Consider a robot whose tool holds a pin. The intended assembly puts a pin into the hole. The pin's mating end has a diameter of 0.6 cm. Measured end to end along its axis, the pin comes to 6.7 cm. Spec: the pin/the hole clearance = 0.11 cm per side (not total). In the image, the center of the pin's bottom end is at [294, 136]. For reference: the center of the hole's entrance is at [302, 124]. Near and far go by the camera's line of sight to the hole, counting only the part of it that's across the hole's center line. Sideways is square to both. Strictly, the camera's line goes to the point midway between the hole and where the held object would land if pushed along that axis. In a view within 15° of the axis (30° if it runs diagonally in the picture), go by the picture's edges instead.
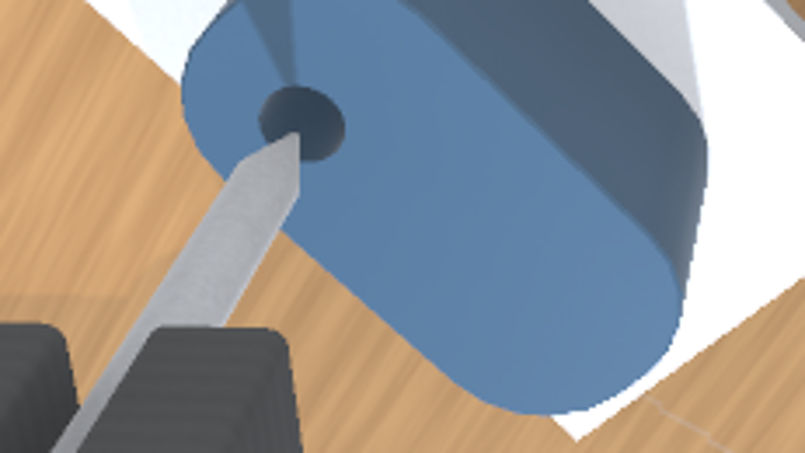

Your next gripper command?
It's lined up and straight, so guide it straight in.
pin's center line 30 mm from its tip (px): [187, 312]
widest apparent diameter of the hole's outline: 89 px
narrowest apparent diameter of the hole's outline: 73 px
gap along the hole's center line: 2 mm
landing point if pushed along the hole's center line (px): [302, 124]
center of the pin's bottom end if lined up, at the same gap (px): [294, 136]
